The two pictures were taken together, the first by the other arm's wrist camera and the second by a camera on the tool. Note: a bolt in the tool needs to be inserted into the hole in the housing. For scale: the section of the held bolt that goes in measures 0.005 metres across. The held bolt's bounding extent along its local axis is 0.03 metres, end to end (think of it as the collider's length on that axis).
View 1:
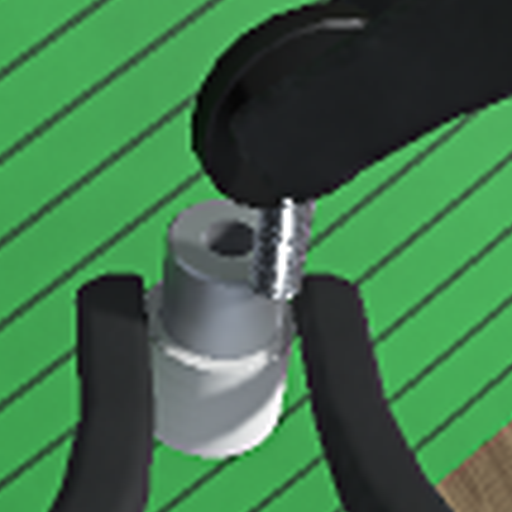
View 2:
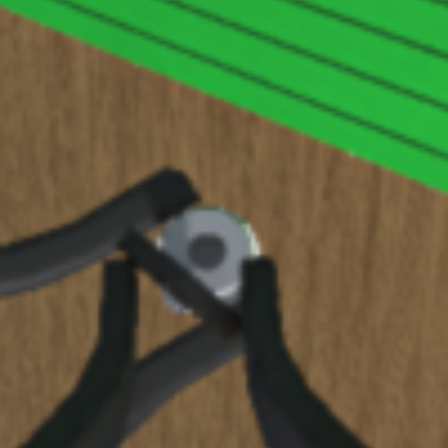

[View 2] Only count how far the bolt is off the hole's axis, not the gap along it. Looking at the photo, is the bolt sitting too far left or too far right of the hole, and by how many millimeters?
Too far left, 4 mm

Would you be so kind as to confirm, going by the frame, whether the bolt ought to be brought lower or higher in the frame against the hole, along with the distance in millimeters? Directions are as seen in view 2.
Higher, 6 mm

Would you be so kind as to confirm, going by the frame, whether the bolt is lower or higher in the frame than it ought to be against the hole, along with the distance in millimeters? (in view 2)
Lower, 6 mm
